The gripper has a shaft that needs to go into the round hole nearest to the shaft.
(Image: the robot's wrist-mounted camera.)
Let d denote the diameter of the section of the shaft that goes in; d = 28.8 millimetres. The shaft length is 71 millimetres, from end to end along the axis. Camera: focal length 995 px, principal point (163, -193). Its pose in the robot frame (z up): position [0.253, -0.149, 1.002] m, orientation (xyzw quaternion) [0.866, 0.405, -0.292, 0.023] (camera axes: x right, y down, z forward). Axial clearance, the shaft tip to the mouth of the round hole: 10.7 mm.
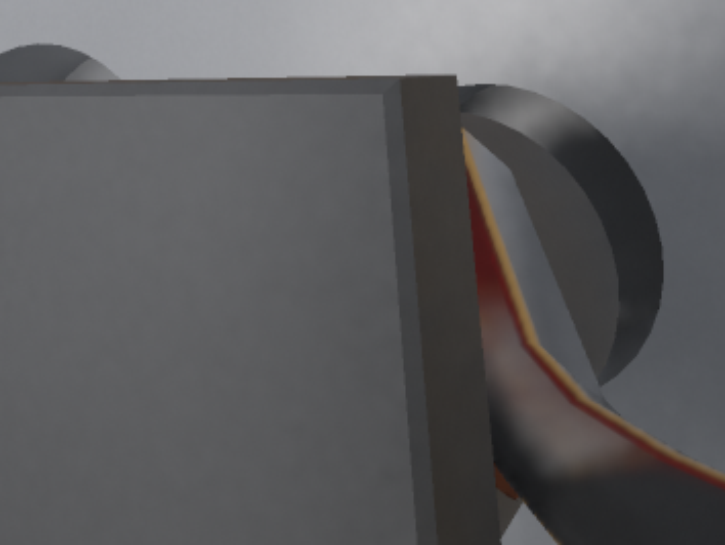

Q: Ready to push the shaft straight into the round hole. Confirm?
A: Yes. It's lined up and straight, so slide it straight in.
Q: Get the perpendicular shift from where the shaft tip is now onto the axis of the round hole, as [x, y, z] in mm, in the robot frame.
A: [-0.1, 1.2, 0.0]
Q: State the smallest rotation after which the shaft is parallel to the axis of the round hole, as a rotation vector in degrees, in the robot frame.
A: [0, 0, 0]
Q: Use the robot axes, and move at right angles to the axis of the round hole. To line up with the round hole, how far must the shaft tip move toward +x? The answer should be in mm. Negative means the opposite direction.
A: -0.1
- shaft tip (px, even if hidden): (463, 261)
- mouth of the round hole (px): (499, 237)
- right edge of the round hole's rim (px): (662, 252)
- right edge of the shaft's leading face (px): (597, 276)
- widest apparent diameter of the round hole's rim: 338 px
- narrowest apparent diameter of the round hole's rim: 282 px
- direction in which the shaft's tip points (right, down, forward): [0.53, 0.20, 0.83]
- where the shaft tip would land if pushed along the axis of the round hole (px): (491, 243)
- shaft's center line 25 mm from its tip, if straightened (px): (375, 320)
